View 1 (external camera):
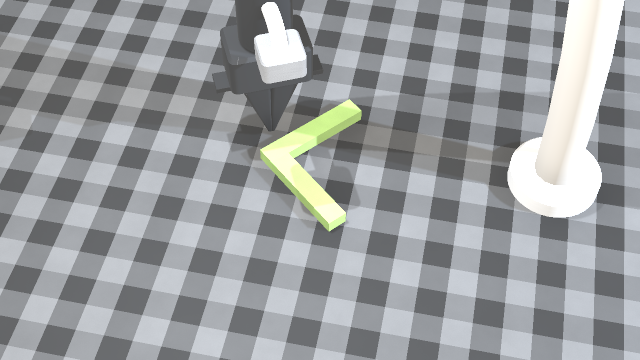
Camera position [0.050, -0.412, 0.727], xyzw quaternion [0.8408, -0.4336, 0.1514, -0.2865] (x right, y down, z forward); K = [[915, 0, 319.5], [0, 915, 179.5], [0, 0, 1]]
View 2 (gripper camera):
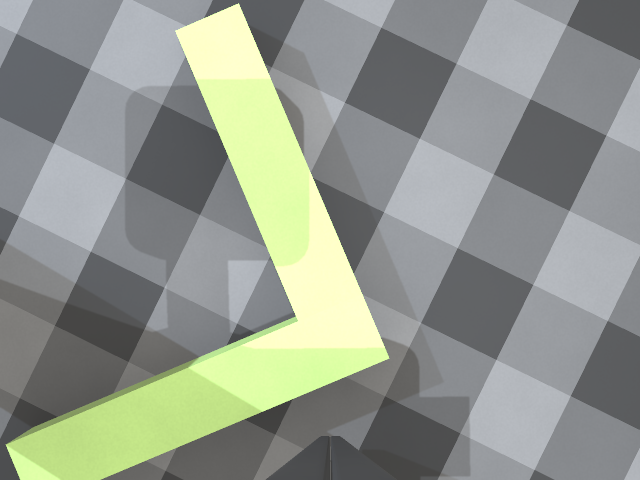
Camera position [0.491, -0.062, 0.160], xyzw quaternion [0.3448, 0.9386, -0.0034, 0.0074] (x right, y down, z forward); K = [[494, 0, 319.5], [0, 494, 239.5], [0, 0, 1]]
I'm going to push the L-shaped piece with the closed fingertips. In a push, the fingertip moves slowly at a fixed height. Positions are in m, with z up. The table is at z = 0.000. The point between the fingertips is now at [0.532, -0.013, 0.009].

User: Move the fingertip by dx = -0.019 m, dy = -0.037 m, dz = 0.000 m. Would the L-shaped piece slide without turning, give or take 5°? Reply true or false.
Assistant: false
